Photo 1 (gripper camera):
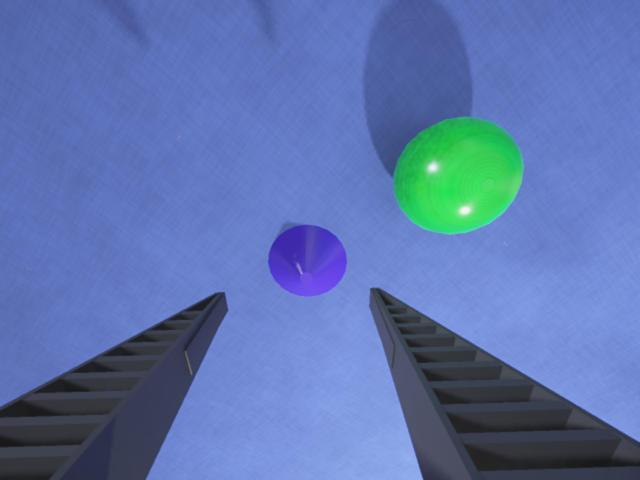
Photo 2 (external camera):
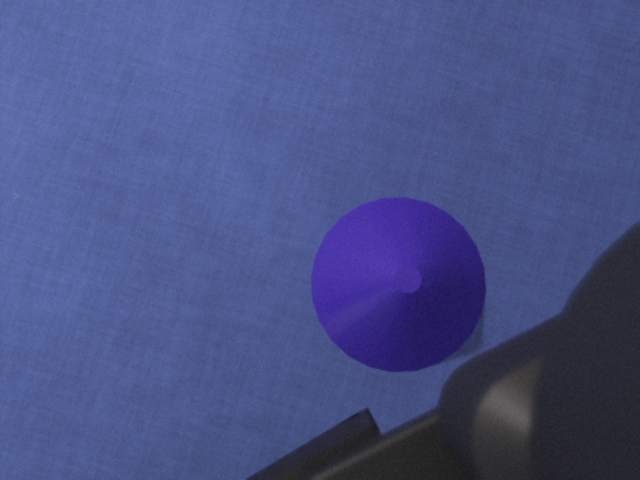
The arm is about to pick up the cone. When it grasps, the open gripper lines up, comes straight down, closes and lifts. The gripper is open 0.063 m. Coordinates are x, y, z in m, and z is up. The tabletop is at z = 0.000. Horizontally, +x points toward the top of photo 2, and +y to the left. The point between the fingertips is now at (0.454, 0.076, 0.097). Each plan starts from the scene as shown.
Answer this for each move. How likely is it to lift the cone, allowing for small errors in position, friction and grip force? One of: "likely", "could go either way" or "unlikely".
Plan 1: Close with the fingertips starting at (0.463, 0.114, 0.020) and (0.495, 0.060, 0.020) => unlikely
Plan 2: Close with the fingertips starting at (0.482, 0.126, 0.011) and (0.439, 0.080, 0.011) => unlikely
